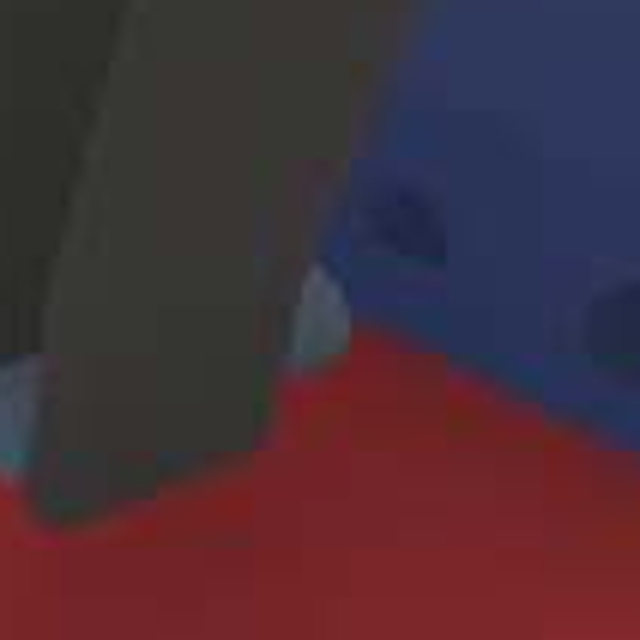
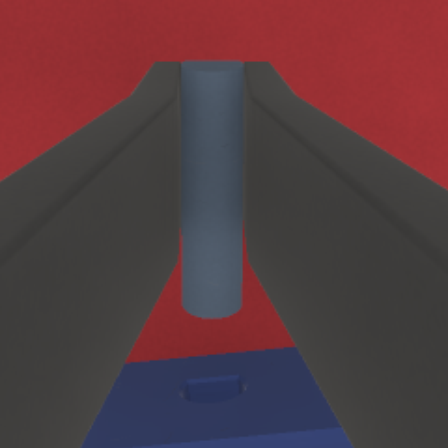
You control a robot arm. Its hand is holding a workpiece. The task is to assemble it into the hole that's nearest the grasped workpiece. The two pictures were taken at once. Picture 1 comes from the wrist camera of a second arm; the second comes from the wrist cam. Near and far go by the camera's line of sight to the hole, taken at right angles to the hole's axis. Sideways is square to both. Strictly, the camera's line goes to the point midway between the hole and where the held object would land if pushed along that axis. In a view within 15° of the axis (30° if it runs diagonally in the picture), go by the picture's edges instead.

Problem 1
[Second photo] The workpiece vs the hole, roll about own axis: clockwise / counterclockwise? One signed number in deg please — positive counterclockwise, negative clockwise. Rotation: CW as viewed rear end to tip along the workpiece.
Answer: 0
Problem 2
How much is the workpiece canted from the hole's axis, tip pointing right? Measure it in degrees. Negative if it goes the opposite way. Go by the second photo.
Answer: -5
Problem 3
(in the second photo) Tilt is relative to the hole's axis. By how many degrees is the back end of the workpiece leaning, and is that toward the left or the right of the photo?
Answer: 5°, toward the right.
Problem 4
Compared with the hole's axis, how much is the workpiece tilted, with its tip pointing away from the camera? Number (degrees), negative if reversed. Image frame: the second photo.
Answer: 10
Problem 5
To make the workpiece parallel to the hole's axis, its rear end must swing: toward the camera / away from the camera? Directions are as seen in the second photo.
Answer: Away
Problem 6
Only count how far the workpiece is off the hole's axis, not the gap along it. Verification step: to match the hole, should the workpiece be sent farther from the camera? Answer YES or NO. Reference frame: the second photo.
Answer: NO
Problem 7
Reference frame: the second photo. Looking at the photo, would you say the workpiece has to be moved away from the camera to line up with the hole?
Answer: No
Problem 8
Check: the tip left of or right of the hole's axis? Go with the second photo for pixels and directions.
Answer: Right
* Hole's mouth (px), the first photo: [403, 234]
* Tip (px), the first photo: [311, 313]
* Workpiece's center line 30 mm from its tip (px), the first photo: [59, 407]
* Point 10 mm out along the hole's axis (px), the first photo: [333, 282]
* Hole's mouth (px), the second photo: [212, 386]
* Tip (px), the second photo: [211, 302]
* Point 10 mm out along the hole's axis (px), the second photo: [206, 321]
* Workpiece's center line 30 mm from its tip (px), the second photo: [212, 117]
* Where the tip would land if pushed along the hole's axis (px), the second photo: [219, 377]
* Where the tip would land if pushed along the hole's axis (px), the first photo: [393, 256]
